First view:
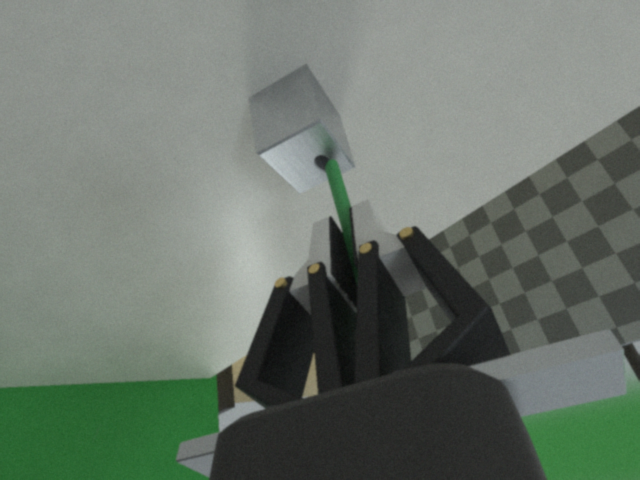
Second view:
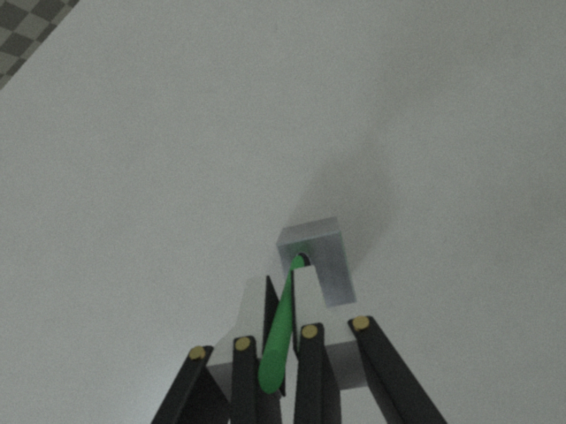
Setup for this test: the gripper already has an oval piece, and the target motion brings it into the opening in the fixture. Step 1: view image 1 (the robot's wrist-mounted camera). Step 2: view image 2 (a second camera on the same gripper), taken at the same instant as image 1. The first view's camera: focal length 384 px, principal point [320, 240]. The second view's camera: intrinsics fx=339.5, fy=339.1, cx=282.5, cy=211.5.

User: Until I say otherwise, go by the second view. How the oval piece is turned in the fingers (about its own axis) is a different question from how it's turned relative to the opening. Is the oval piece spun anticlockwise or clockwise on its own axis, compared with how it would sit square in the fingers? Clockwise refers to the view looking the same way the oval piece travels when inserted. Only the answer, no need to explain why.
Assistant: Clockwise

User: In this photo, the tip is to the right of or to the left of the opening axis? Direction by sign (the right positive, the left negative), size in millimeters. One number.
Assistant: -3

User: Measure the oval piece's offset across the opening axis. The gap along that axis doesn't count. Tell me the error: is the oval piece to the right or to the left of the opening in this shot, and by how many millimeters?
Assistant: To the left, 3 millimeters

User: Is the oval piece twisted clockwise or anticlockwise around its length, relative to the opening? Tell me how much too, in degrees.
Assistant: Clockwise, 24°

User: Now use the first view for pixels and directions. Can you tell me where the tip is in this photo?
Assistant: [332, 168]

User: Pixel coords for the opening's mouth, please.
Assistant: [324, 164]

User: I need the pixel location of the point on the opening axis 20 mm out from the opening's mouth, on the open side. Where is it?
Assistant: [332, 196]

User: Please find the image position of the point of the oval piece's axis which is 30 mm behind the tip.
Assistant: [346, 219]

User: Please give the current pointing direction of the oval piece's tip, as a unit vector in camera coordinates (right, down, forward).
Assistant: [-0.20, -0.85, 0.49]

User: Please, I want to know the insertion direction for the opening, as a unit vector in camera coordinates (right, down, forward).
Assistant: [-0.18, -0.85, 0.49]

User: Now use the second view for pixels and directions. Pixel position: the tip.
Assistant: [297, 267]

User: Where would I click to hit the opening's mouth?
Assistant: [303, 265]

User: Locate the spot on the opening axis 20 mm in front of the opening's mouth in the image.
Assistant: [302, 279]

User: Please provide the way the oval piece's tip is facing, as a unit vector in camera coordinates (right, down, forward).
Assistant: [0.12, -0.18, 0.98]

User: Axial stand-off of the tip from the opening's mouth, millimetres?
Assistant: 4 mm

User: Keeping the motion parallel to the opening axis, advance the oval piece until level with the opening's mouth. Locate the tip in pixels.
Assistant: [297, 265]

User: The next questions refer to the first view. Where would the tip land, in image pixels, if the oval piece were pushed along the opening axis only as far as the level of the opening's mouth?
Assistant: [330, 162]
